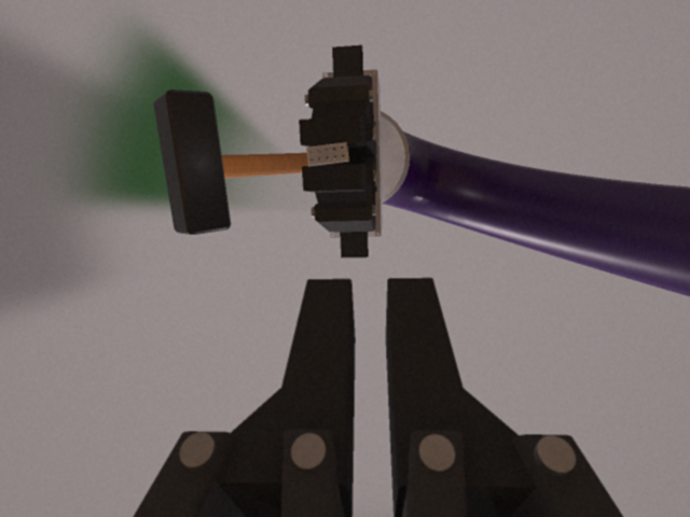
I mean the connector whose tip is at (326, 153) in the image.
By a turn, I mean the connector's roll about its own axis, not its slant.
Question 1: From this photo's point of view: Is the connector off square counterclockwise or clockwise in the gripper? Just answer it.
Counterclockwise
